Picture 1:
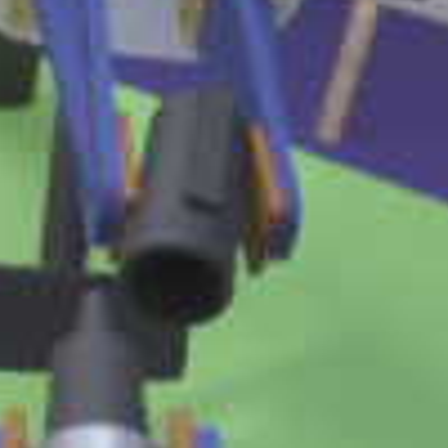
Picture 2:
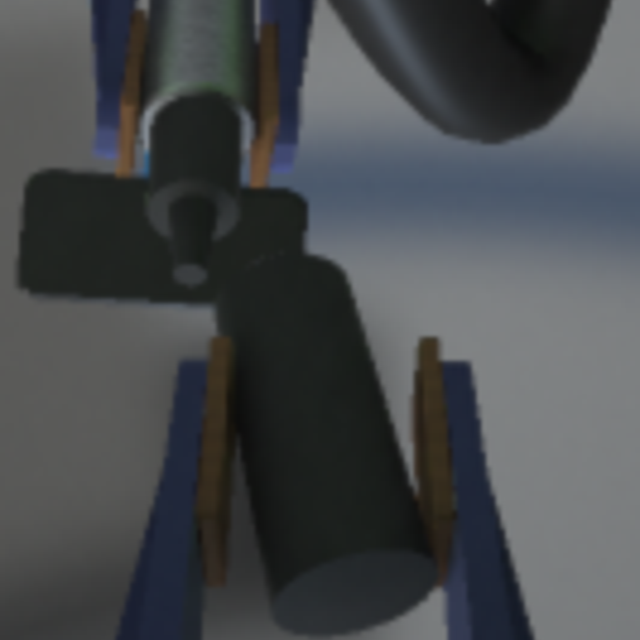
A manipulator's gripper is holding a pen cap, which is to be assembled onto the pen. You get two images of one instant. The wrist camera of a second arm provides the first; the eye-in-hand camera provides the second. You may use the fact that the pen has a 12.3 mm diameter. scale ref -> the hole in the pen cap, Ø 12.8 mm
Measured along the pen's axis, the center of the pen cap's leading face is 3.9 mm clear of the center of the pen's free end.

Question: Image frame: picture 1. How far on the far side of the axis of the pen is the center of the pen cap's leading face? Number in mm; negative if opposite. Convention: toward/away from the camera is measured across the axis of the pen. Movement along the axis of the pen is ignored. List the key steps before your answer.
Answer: Leading end at (174, 288), pen at (95, 301)
Gap along the axis ≈ 3.9 mm
Pushed straight on, it lands at (176, 309)
Its miss has a component of 11.9 px away from the camera
Scale that way ≈ 5.36 px/mm
Offset = 11.9 / 5.36 = 2.2 mm
Final answer: +2.2

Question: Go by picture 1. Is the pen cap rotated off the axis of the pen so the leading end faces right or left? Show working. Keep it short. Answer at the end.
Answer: Leading end at (174, 288)
30 mm back along its center line: (195, 152)
If it were straight, that would be at (162, 147)
The difference has a component of 32.2 px right
At about 6.57 px/mm, that's 32.2 / 6.57 = 4.9 mm
Its back end leans asin(4.9 / 30) = 9° that way, so its leading end points left
Final answer: Left
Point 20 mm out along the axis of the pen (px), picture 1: (95, 198)
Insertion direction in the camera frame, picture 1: [0.00, 0.67, -0.74]
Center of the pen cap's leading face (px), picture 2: (281, 298)
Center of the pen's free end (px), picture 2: (190, 274)
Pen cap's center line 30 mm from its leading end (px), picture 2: (342, 541)
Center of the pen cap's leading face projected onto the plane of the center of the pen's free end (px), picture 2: (281, 272)
